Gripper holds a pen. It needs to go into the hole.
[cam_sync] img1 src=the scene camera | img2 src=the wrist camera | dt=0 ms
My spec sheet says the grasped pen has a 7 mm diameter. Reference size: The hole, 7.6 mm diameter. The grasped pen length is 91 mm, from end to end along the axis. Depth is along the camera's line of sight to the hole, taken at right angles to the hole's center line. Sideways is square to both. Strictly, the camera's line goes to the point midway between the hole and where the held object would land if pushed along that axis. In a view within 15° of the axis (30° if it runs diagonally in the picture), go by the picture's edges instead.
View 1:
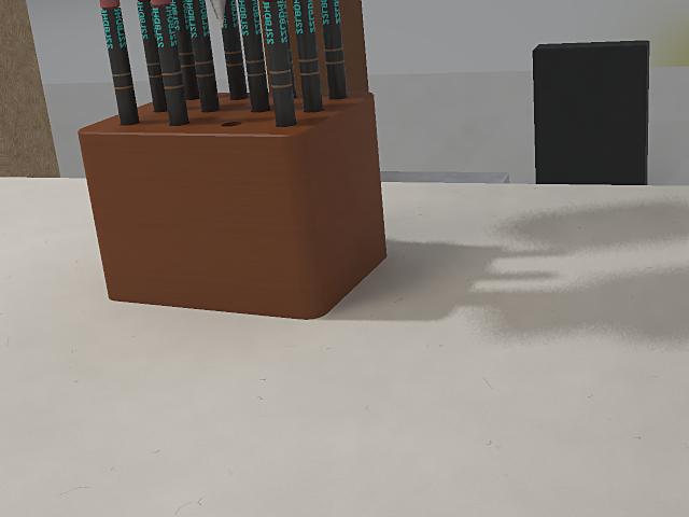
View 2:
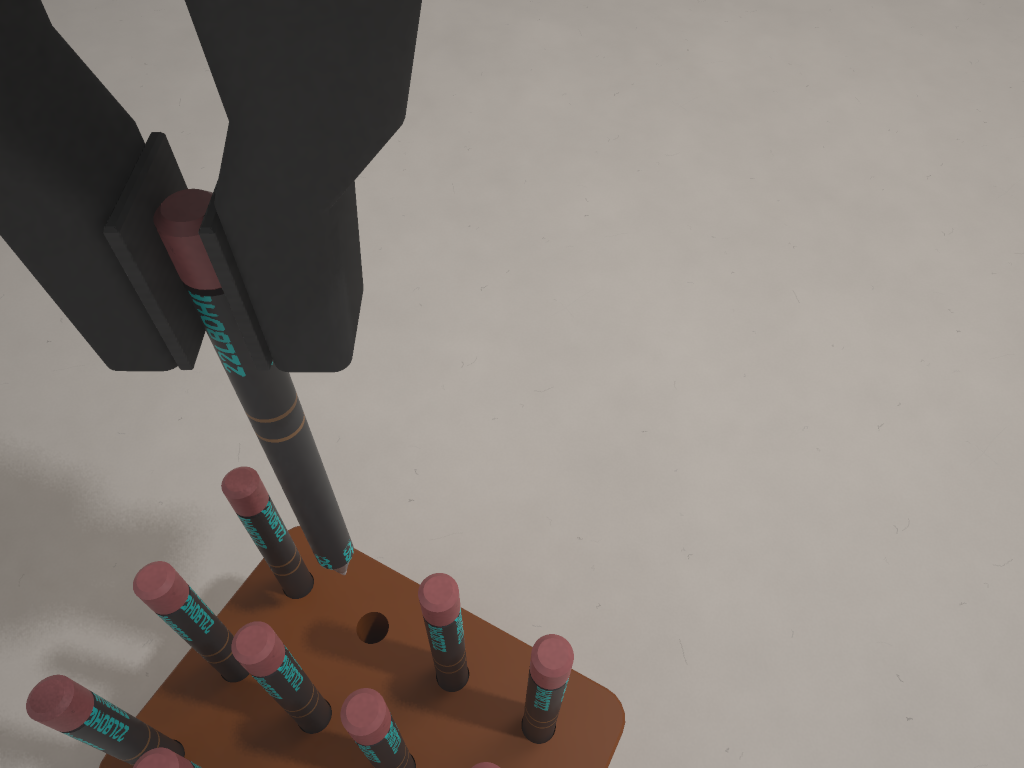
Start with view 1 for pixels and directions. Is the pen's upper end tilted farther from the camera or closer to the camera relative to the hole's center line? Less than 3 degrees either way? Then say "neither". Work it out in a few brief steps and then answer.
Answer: If it were straight, the pen would be seen about 84° from end-on
It's seen about 84° from end-on
Its upper end leans 84 - 84 = 0°
So: neither

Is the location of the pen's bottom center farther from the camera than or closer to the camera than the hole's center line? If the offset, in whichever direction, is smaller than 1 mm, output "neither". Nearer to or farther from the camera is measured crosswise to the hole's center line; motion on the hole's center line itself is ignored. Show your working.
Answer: View 1: bottom at [221, 27], hole at [231, 124]
View 2: bottom at [344, 573], hole at [372, 627]
Let g be the gap along the axis, d the offset away from view 1's camera, and s the offset to the right in view 1
s ≈ 1.0 mm
In view 1 it looks 33.2 mm out along the axis: 0.98 g + 0.2 d = 33.2
In view 2 it looks 11.8 mm out along the axis: 0.35 g - 0.85 d + 0.39 s = 11.8
Solving: g = 33.8 mm, d = 0.5 mm
So: neither

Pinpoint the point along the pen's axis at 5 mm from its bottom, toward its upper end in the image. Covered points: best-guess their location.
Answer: [219, 12]

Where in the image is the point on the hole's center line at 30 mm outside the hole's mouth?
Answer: [220, 38]

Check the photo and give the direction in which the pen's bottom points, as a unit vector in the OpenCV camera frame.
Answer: [0.09, 0.93, 0.34]

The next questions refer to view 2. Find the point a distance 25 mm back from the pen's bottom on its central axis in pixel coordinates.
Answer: [319, 515]

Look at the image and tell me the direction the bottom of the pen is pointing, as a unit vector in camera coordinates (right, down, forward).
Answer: [-0.02, 0.60, 0.80]

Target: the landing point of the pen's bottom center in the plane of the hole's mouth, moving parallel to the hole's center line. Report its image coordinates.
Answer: [368, 630]

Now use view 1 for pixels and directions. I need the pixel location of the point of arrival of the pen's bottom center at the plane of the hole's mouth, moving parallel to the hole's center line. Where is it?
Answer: [234, 123]

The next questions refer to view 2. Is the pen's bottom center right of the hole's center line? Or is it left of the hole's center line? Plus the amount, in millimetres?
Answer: 1.1 mm left

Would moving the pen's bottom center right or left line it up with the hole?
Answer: right
